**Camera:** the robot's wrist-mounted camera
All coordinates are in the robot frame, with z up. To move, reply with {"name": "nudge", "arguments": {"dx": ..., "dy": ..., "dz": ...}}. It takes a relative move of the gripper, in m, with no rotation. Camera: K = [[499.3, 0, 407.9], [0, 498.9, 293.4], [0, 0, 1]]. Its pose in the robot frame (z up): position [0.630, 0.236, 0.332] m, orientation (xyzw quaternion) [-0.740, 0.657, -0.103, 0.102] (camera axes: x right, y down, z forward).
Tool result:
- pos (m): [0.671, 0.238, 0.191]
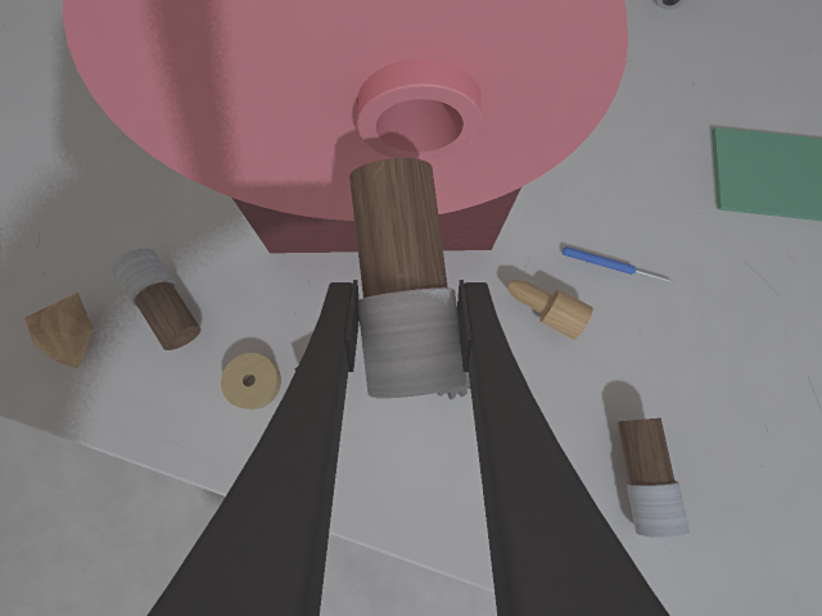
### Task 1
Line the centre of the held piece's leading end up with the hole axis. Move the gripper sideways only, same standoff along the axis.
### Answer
{"name": "nudge", "arguments": {"dx": 0.001, "dy": -0.009, "dz": 0.004}}
